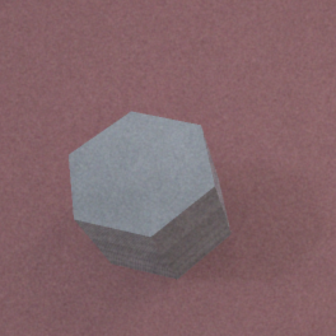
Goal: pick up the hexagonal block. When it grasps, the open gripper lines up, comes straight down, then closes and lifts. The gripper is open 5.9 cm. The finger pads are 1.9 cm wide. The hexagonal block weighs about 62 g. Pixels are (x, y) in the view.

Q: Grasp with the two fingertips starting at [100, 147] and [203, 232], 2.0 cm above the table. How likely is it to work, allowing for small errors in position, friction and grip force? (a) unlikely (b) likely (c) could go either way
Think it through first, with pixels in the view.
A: Way in: clear.
The fingers overlap it by 1.4 cm from their tips.
Width at the pads: 4.8 cm
Once gripped, the pads press on it head-on.
Weight: about 62 g
Center of mass: [154, 196], 0.1 cm horizontally from the middle of where it's gripped
The pads can hold that.
Answer: b
